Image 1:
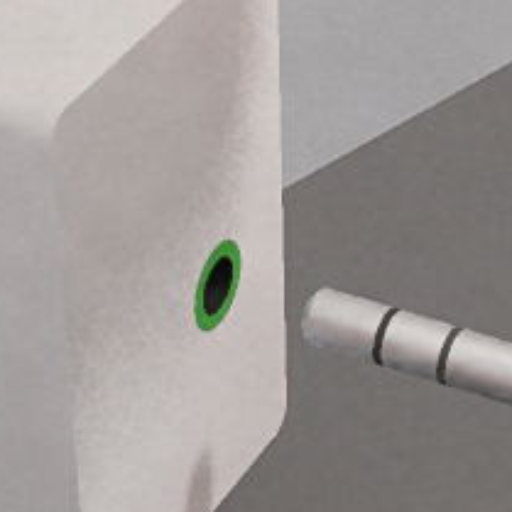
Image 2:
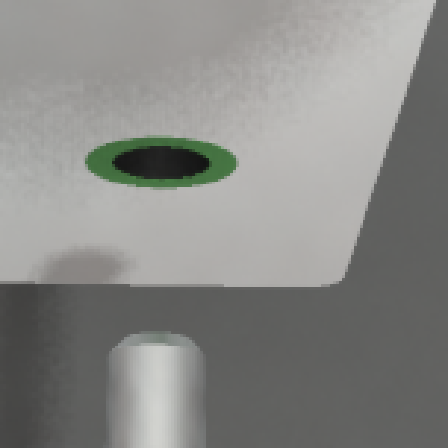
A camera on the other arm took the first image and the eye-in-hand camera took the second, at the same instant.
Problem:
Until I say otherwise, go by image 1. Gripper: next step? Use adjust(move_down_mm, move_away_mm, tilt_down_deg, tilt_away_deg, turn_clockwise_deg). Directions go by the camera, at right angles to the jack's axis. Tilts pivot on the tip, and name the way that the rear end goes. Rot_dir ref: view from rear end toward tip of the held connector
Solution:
adjust(0.0, 0.2, 0, 0, 0)
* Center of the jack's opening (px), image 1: (217, 285)
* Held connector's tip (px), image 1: (311, 313)
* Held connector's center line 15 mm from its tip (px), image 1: (436, 351)
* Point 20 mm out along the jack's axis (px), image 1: (382, 334)
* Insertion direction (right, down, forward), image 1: [-0.92, -0.26, 0.29]
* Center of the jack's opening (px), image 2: (161, 163)
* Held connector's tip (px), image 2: (157, 340)
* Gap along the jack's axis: 12 mm
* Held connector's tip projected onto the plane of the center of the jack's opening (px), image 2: (159, 162)
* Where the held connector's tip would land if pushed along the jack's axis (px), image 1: (216, 285)
